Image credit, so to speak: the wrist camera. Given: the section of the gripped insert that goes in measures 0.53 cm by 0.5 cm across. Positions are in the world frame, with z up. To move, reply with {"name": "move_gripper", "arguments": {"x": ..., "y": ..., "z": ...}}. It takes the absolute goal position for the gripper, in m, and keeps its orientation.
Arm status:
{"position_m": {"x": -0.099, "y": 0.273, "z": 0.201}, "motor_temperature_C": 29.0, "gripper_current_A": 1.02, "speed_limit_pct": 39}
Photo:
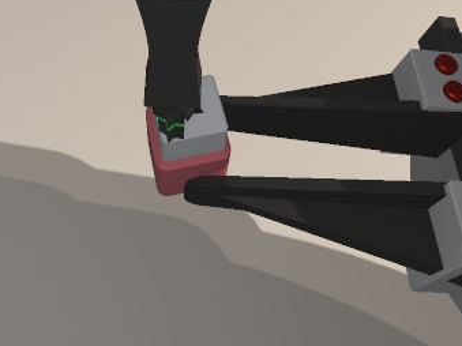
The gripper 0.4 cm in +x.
{"name": "move_gripper", "arguments": {"x": -0.095, "y": 0.273, "z": 0.201}}
